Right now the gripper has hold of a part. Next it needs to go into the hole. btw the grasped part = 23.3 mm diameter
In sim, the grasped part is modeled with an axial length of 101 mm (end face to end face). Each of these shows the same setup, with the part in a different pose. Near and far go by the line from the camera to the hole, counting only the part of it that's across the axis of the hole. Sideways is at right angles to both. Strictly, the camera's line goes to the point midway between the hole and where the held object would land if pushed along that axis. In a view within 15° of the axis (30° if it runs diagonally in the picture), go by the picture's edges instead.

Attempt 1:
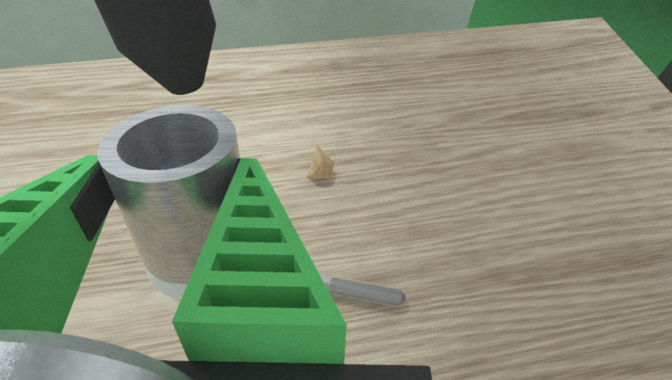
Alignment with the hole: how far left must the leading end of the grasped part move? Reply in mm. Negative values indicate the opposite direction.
7.7
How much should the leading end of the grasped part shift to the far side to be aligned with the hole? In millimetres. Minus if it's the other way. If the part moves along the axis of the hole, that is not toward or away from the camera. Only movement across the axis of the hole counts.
3.3

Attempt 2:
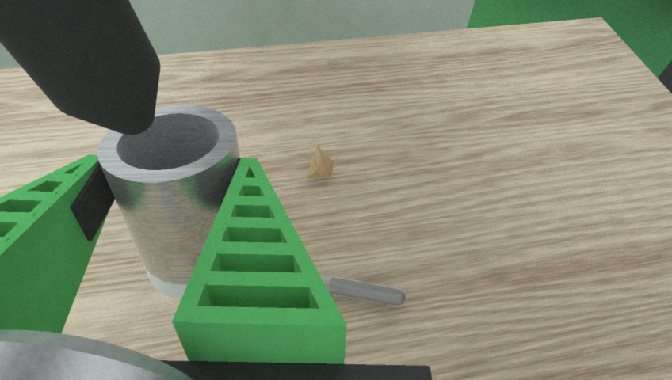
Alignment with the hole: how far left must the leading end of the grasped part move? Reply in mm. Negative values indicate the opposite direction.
-6.5
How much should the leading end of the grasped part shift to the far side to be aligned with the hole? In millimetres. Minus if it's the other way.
10.1

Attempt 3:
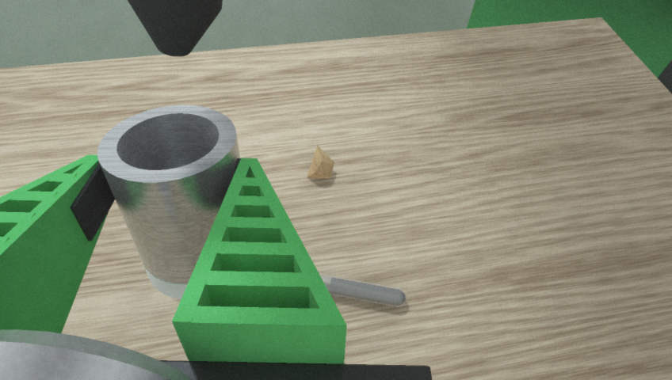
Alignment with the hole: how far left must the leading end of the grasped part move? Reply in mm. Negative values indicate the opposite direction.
7.4
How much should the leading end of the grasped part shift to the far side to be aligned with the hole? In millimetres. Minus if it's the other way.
-11.8

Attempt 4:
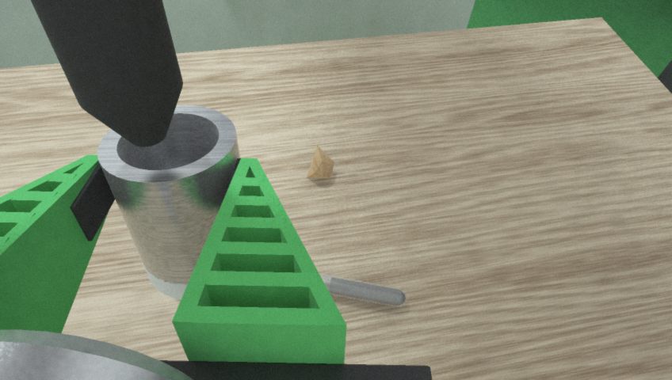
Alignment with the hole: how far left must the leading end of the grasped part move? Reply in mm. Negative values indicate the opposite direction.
-4.8
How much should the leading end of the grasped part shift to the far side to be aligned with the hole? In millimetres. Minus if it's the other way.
7.5

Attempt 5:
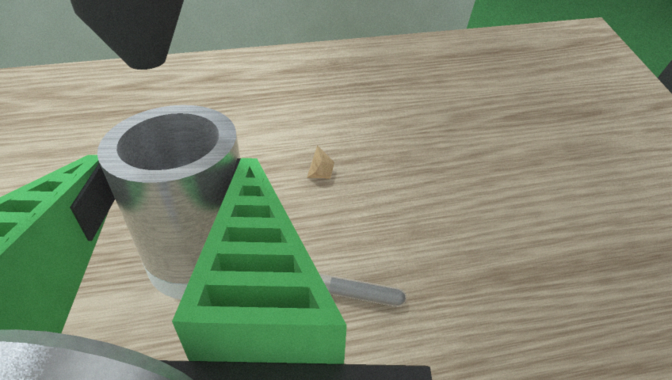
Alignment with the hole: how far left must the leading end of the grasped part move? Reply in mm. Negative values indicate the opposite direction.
0.0
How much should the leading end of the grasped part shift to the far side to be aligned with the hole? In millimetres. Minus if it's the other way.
0.0

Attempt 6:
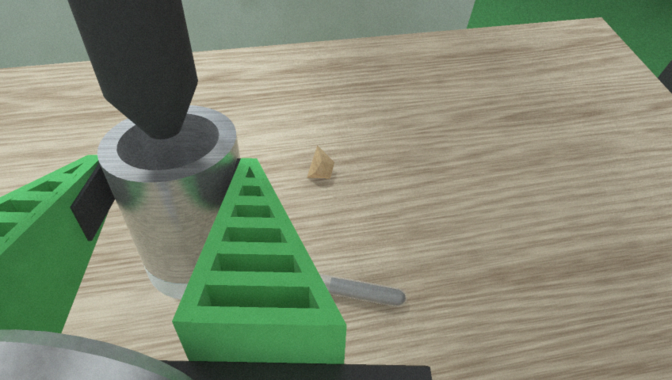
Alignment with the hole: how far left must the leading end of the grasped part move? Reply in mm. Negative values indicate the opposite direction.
-0.5
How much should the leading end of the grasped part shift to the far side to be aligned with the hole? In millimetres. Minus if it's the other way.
-0.3
